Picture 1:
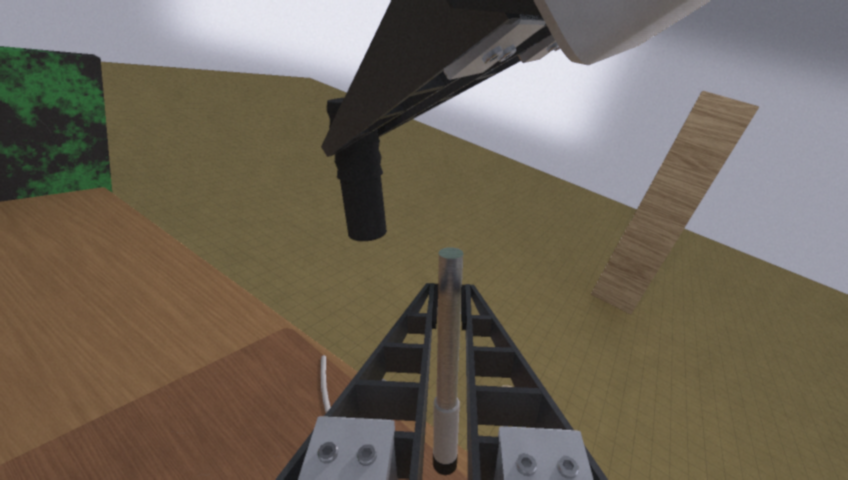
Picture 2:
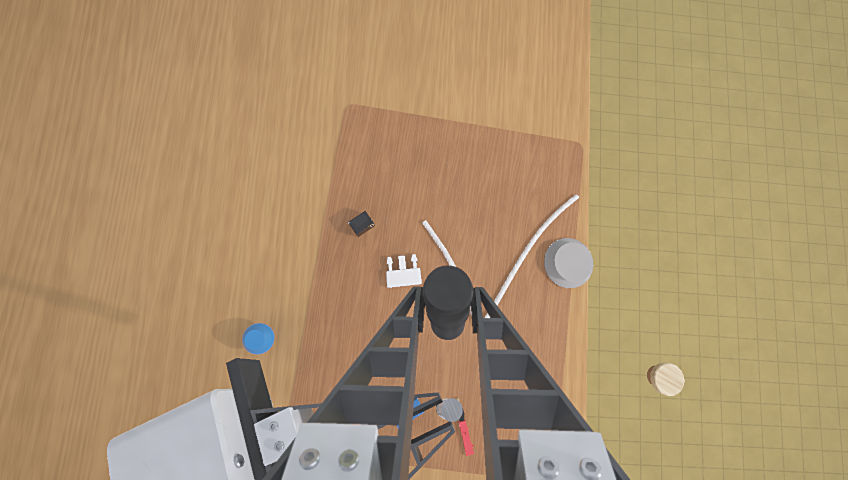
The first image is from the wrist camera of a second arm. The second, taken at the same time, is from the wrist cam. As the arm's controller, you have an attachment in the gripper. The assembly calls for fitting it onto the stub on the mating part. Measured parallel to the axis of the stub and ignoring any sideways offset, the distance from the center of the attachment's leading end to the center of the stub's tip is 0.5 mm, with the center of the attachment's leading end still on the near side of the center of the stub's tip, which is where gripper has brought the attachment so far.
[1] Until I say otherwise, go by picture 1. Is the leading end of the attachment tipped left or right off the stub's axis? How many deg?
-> 3° right
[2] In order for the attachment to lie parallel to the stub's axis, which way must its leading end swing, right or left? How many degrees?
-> 3° left
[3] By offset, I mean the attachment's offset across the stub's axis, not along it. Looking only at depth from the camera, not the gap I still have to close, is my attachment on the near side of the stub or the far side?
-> It's on the far side.
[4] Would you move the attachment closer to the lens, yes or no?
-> Yes
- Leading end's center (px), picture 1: [367, 233]
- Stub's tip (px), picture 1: [450, 252]
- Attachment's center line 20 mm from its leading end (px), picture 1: [361, 182]
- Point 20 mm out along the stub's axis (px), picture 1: [452, 197]
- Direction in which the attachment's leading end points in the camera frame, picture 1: [0.06, 0.90, 0.43]
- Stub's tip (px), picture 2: [451, 409]
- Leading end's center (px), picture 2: [447, 323]
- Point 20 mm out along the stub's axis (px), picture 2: [454, 410]
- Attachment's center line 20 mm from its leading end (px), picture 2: [447, 310]
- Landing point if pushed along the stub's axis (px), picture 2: [447, 323]
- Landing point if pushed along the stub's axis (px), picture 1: [367, 234]
